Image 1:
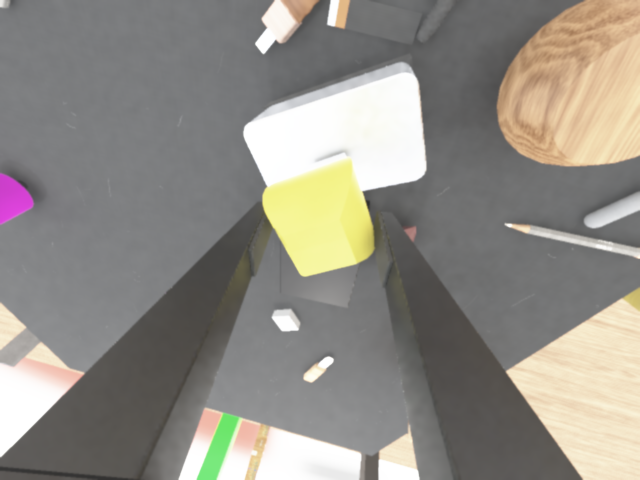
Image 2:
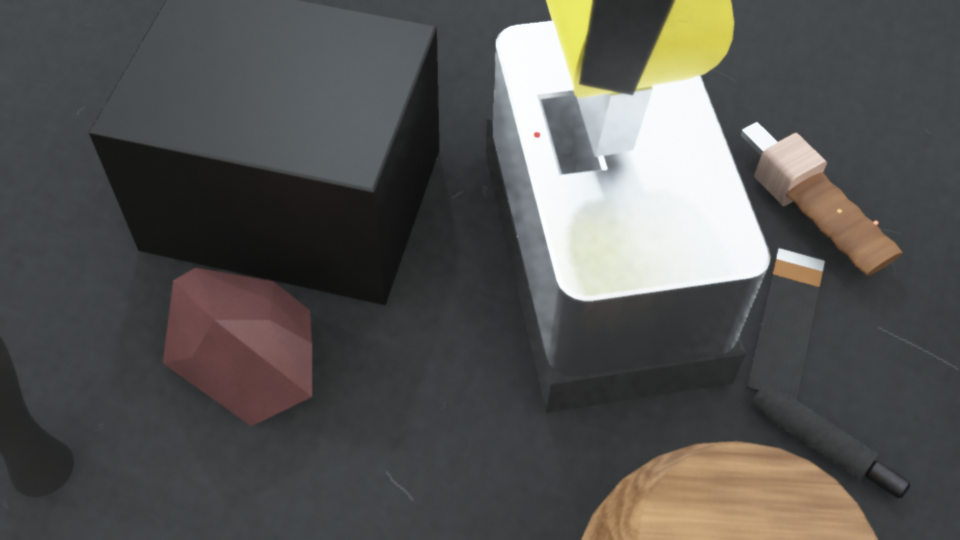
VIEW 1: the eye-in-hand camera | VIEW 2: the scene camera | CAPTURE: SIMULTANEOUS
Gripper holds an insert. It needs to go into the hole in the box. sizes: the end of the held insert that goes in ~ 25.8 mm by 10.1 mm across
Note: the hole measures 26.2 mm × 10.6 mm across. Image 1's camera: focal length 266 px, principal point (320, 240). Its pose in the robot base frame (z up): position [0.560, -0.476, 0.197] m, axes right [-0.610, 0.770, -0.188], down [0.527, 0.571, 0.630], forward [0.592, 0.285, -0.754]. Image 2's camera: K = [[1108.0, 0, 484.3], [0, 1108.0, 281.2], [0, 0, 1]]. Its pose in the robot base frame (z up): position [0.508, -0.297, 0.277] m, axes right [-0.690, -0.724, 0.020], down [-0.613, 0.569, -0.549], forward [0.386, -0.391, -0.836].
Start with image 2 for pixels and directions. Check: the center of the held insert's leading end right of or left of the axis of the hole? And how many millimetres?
7 mm right

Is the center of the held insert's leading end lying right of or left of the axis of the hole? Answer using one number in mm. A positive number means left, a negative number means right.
-7

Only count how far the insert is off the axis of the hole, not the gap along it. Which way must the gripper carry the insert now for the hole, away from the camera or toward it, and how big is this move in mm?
Toward the camera, 2 mm.

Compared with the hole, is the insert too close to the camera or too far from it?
Too far

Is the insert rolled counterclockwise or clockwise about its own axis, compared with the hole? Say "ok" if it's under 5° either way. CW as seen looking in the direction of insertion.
ok

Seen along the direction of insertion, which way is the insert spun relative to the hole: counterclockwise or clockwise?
It's spun counterclockwise.

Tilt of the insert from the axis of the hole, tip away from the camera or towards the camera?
Away

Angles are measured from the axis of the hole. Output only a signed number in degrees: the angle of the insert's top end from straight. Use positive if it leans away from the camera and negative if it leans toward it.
-9

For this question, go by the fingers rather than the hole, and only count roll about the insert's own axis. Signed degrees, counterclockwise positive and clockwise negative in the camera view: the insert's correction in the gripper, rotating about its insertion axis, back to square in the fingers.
-24°

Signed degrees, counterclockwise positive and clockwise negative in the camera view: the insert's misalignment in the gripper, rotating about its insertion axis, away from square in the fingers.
24°

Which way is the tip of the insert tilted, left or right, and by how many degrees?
Left, 3 degrees
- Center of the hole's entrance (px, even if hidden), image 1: (330, 176)
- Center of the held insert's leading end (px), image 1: (325, 168)
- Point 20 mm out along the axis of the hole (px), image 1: (324, 193)
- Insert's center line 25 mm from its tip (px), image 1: (323, 189)
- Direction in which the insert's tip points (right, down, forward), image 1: [0.04, -0.61, 0.79]
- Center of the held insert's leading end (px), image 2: (600, 113)
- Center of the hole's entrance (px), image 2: (571, 130)
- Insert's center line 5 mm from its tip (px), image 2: (603, 102)
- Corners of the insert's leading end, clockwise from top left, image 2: (570, 77), (606, 71), (631, 150), (594, 157)
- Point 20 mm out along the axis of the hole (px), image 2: (577, 76)
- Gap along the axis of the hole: 5 mm
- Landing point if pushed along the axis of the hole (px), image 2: (598, 127)
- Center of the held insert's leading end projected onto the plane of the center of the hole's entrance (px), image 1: (326, 164)

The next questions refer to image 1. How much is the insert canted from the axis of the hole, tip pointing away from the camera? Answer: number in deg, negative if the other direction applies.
5

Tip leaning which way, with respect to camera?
Away from the camera.
